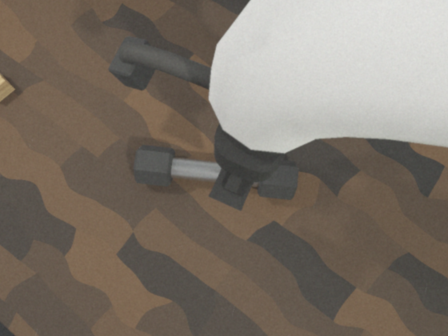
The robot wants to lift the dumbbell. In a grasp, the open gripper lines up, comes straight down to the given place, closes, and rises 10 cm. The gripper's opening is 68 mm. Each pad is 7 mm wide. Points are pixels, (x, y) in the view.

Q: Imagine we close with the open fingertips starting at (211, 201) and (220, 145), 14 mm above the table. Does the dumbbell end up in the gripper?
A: Yes
